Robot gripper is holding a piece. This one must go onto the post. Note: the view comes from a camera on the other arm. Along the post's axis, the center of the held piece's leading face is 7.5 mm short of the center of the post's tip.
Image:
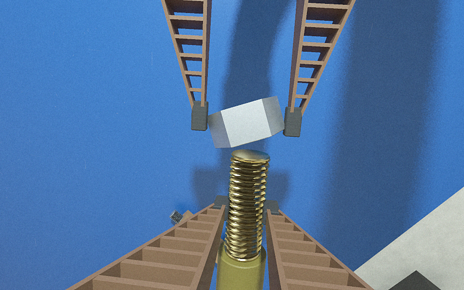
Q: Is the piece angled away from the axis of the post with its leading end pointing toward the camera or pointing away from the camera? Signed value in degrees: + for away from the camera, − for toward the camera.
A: -5
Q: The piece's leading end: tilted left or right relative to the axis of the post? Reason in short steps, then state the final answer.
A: Leading end at x=250, y=138
20 mm back along its center line: x=241, y=106
If it were straight, that would be at x=252, y=105
The difference has a component of 11.6 px left
At about 1.68 px/mm, that's 11.6 / 1.68 = 6.9 mm
Its back end leans asin(6.9 / 20) = 20° that way, so its leading end points right
Answer: Right
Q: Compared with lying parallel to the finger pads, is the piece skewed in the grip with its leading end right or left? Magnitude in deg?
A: Right, 20 degrees
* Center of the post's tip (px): x=250, y=153
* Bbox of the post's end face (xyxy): [232, 149, 269, 159]
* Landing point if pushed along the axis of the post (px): x=249, y=150
